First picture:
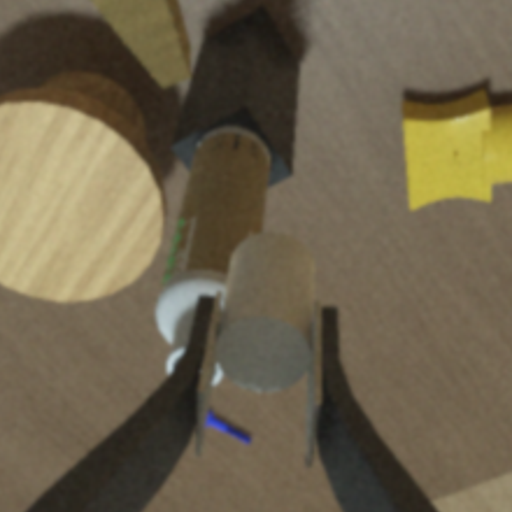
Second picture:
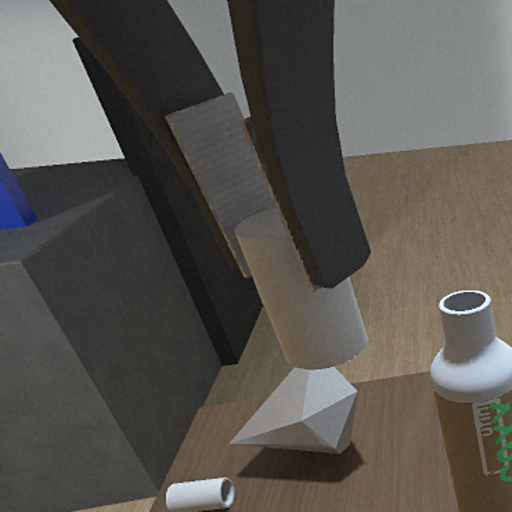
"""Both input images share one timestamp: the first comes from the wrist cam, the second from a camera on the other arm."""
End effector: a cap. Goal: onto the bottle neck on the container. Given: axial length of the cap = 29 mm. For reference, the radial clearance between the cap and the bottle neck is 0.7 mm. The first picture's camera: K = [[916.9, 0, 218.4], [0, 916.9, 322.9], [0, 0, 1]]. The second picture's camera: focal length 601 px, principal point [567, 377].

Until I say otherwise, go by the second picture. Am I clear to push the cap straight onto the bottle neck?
No. Tilt the cap's tail end 2° to the far side, pivoting on its leading end. Shift the cap 3.30 cm right and 1.08 cm to the far side. Then guide it straight on.
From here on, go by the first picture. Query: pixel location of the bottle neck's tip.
[194, 369]
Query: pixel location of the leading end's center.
[272, 267]
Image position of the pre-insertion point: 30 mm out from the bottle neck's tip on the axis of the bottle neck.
[177, 466]
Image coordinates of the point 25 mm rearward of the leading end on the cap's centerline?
[264, 340]
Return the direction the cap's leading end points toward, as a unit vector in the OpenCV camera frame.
[0.11, -0.59, 0.80]
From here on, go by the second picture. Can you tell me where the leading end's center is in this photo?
[327, 347]
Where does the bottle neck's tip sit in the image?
[464, 301]
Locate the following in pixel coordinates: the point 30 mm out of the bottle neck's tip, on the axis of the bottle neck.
[445, 180]
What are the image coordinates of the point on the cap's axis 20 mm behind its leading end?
[298, 265]
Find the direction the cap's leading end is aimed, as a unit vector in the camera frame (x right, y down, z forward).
[0.05, 0.80, 0.59]
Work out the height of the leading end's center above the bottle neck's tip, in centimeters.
0.05 cm
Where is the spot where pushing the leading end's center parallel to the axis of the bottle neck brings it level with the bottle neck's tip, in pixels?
[328, 349]
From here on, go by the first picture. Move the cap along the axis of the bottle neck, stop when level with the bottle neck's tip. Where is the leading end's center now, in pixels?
[272, 266]
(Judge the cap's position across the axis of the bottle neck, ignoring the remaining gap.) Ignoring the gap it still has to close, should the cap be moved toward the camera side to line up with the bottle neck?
No
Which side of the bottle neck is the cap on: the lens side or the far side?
the lens side
